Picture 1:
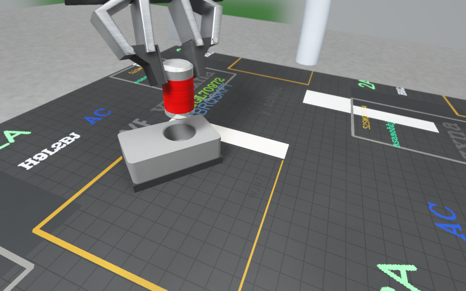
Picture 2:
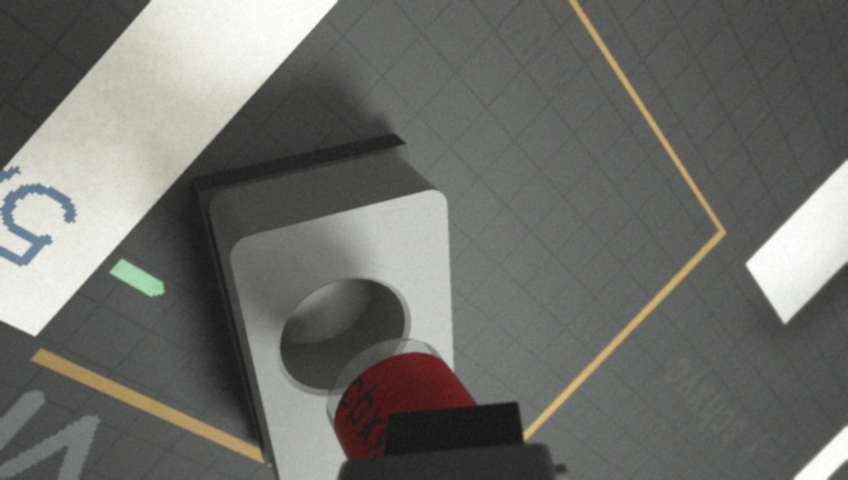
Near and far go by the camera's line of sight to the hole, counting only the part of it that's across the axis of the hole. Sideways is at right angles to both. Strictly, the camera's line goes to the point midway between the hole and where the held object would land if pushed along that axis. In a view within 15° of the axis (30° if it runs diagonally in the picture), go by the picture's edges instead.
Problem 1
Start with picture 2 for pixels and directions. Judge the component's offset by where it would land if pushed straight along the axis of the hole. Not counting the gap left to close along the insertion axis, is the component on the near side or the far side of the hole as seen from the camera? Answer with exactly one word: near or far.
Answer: near

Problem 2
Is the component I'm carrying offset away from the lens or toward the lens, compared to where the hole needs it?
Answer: It's offset toward the lens.

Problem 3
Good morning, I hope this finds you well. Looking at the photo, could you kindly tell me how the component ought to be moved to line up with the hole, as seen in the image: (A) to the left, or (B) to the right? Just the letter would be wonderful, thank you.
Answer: A

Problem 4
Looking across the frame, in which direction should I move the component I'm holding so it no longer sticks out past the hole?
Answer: To the left.

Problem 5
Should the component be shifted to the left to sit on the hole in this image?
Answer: Yes
